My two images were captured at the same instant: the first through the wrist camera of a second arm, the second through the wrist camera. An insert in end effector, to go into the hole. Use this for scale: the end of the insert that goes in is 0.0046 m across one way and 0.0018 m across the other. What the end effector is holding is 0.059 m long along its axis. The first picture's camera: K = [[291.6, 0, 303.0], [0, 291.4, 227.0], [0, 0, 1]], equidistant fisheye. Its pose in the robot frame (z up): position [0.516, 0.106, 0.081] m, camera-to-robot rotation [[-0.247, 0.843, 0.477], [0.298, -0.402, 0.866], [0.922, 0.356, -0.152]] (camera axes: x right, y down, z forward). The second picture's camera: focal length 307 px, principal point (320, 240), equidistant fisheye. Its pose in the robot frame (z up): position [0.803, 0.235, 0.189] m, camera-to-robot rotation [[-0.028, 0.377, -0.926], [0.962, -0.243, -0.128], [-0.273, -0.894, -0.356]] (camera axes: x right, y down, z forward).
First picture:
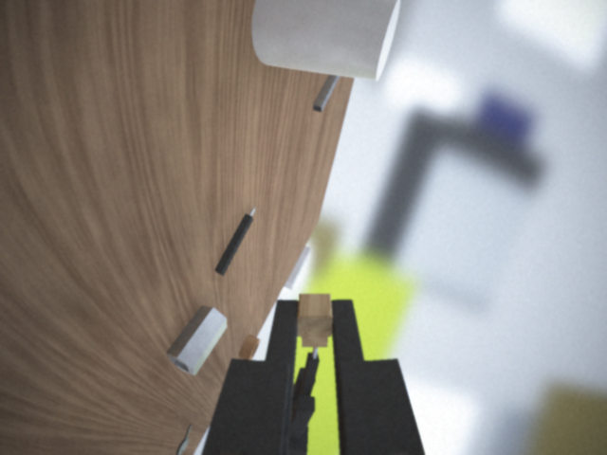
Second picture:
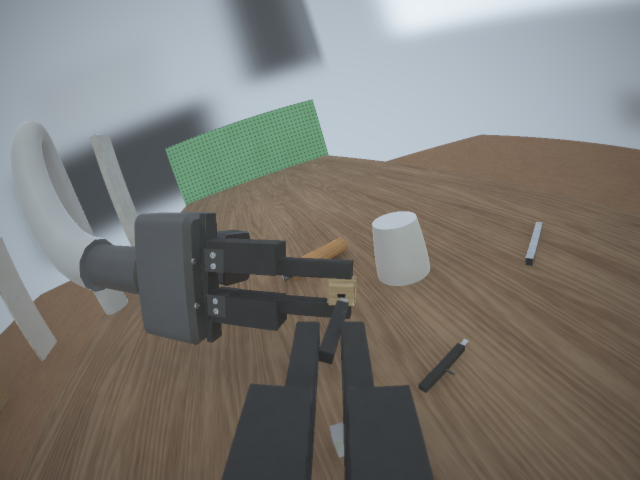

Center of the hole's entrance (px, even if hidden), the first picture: (314, 337)
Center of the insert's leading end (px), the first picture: (315, 346)
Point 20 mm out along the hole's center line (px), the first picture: (314, 359)
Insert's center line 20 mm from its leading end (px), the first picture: (310, 369)
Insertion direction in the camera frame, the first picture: [-0.02, -0.91, -0.42]
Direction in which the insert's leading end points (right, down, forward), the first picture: [0.13, -0.94, -0.32]
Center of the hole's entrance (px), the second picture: (341, 295)
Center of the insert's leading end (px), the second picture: (344, 299)
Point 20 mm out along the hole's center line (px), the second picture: (340, 305)
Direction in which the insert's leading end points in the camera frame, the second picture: [0.21, -0.26, 0.94]
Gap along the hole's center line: 10 mm
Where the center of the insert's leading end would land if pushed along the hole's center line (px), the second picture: (344, 295)
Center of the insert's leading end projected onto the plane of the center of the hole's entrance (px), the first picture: (316, 334)
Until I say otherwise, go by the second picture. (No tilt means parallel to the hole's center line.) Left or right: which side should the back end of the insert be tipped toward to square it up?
Right
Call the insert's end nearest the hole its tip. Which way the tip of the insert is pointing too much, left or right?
It points too much to the right.
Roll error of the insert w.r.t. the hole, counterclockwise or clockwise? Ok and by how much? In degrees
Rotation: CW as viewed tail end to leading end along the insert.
Unclear from this view: probably between 30° clockwise and 3° counterclockwise. I'd look again from closer, or from another side.
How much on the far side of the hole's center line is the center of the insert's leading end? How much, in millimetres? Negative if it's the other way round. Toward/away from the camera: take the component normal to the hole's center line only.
-1
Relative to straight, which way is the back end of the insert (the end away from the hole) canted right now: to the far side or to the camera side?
Far side
